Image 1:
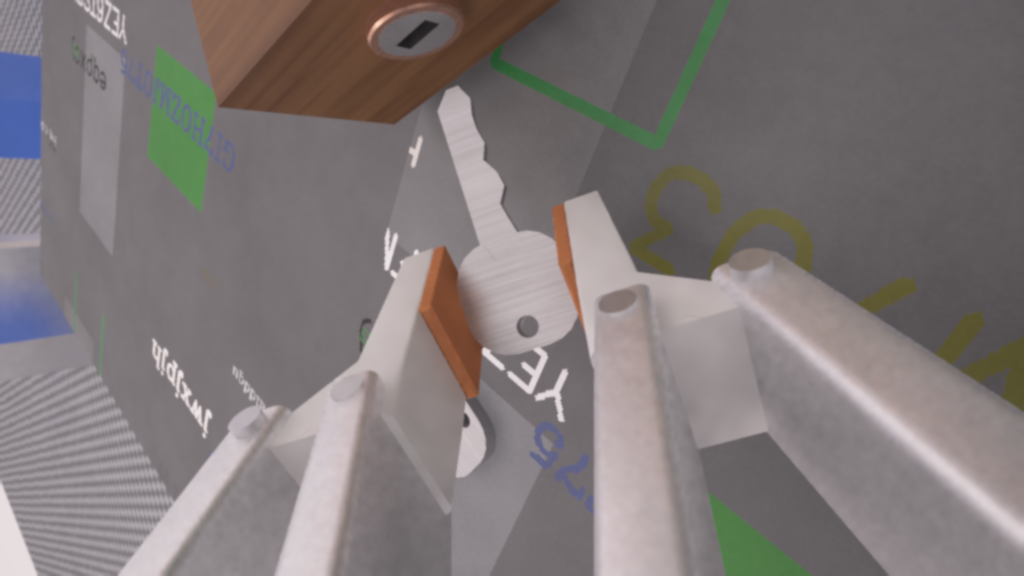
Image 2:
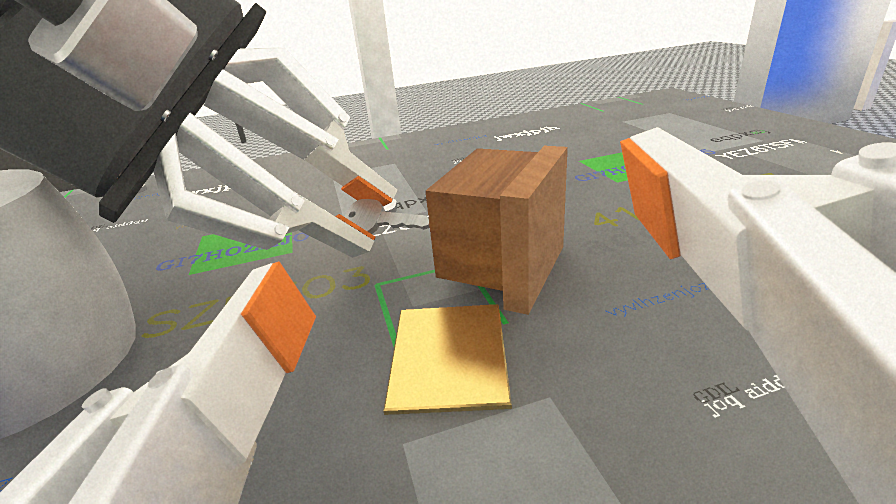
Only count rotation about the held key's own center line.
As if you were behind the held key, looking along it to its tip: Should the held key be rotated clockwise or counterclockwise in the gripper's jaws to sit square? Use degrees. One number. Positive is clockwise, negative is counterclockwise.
0
